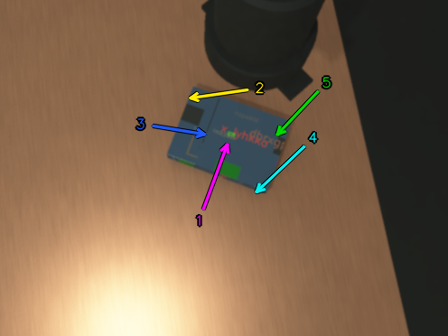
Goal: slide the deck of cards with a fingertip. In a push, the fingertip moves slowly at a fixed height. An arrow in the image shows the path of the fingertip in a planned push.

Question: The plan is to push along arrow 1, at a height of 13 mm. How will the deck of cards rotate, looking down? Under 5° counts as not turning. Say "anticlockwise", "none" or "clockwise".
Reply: none
